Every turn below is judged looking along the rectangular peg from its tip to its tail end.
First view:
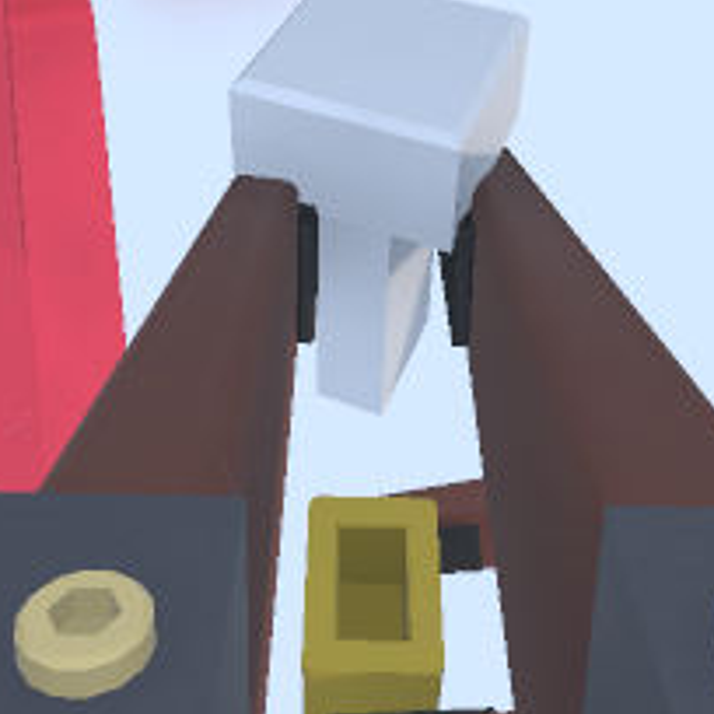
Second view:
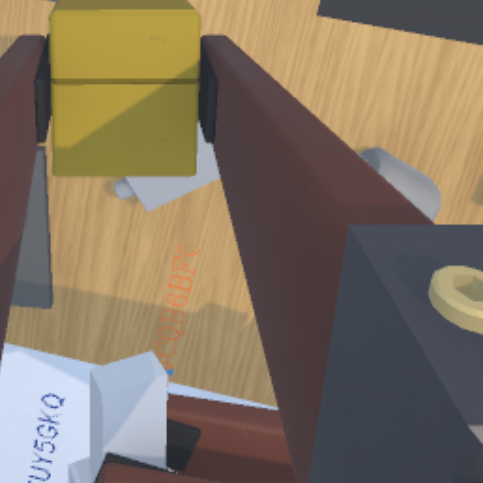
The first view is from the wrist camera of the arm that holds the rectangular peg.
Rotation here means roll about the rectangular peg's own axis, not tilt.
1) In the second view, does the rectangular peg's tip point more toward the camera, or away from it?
Toward
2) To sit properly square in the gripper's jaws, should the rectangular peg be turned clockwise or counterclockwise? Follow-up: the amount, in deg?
Clockwise, 22°
